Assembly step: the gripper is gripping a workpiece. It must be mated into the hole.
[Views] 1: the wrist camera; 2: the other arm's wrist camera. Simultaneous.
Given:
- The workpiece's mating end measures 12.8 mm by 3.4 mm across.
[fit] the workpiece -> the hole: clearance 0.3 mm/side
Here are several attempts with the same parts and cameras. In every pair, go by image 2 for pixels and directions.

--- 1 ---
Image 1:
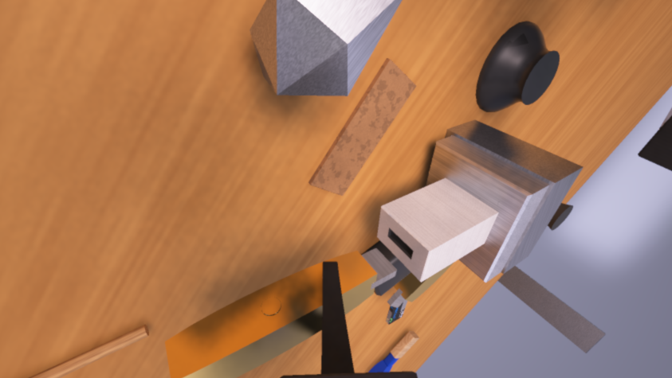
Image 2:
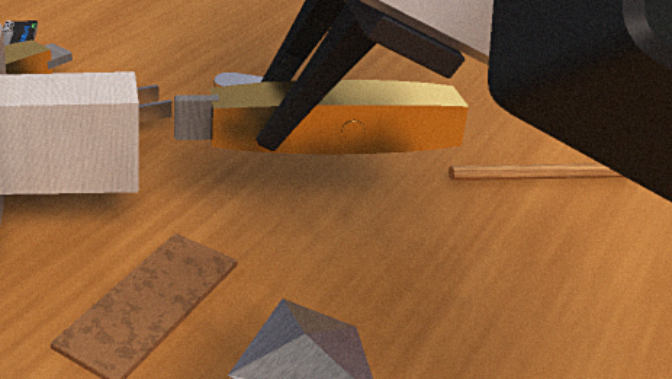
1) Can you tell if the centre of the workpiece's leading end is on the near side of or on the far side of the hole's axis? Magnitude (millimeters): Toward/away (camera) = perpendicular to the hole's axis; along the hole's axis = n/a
Near side, 1.6 mm

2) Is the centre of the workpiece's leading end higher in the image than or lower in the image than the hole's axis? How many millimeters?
Higher, 3.7 mm

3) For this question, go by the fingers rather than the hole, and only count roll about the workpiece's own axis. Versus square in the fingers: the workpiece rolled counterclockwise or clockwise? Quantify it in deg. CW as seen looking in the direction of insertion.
0°

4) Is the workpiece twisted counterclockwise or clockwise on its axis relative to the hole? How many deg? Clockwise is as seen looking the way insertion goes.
0°

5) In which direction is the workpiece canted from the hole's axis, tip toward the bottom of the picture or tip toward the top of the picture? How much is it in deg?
Up, 1°

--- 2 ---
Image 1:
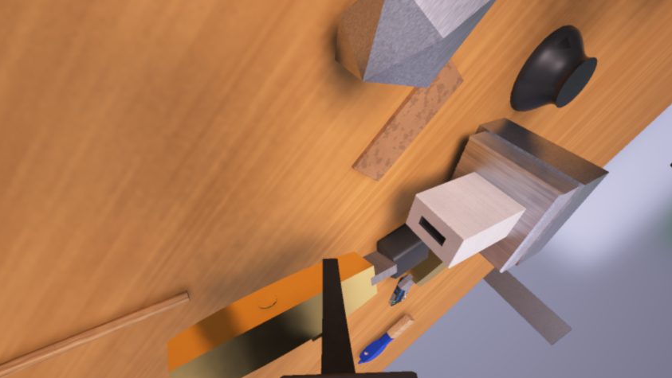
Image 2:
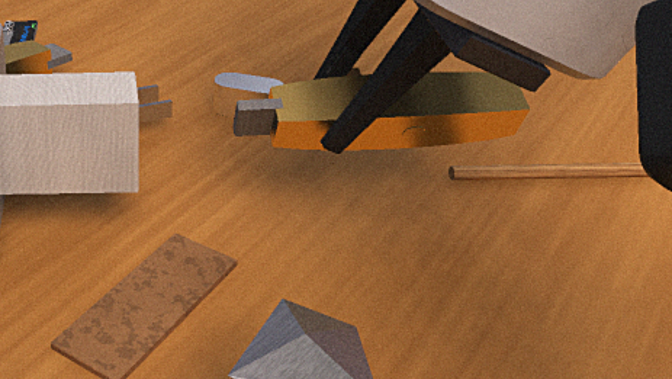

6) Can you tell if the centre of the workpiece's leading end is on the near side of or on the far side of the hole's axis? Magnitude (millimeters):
Near side, 1.6 mm

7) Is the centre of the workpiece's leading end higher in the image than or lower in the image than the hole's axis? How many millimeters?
Higher, 3.0 mm

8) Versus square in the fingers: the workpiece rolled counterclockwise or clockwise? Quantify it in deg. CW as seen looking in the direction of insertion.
Counterclockwise, 19°

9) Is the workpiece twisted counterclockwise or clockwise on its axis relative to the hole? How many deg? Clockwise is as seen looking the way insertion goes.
Counterclockwise, 25°

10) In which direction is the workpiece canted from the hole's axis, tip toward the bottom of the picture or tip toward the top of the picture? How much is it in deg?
Down, 2°

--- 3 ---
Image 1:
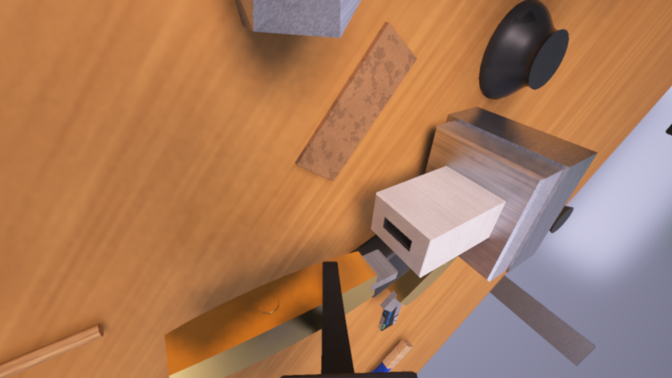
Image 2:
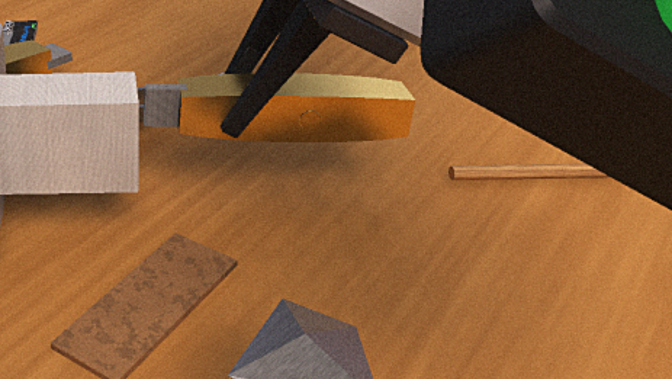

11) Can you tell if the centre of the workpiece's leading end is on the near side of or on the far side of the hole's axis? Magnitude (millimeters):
Far side, 11.4 mm

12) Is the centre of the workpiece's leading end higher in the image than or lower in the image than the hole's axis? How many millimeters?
Higher, 7.6 mm

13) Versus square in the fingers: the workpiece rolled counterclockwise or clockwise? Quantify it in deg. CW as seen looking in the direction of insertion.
0°

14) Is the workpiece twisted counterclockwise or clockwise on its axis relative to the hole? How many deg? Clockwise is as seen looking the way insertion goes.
0°

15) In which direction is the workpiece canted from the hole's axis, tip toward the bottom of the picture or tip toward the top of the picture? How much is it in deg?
Up, 2°

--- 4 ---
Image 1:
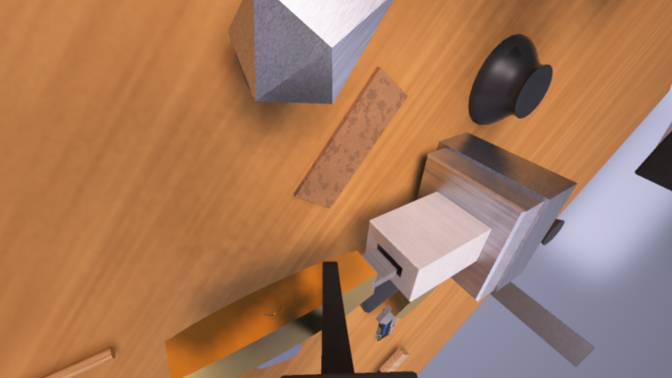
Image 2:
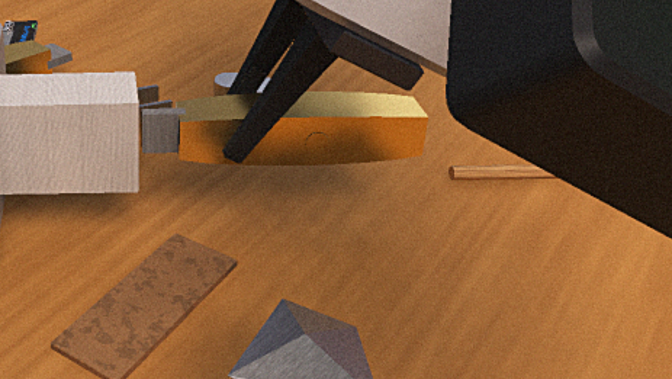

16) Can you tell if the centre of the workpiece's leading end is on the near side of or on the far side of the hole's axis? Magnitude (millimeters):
0.0 mm

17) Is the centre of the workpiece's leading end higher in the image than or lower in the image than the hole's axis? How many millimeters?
0.0 mm

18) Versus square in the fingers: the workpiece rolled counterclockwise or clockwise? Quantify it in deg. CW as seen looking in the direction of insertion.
0°

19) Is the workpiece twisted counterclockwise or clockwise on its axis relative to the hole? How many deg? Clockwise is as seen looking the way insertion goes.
0°

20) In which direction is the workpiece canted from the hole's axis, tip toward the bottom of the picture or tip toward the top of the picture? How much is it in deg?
0°

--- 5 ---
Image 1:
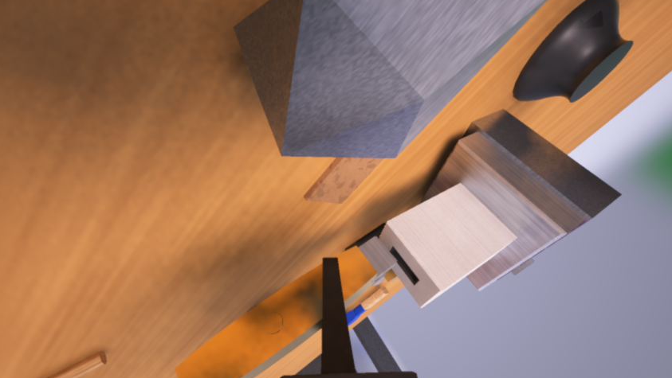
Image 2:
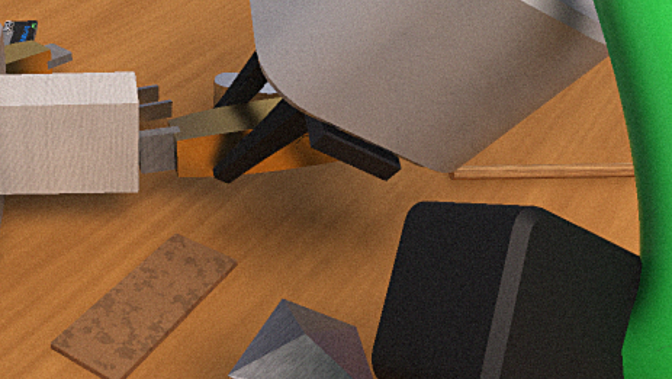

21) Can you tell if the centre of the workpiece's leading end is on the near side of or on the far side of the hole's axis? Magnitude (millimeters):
Far side, 6.5 mm

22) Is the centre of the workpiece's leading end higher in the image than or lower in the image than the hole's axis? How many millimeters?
Lower, 6.3 mm

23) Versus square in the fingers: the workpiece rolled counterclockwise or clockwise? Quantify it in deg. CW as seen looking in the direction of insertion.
Clockwise, 15°

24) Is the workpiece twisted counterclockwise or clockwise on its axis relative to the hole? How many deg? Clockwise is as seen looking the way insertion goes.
Counterclockwise, 1°

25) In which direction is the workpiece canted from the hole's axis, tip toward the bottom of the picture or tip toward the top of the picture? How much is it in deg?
Down, 7°
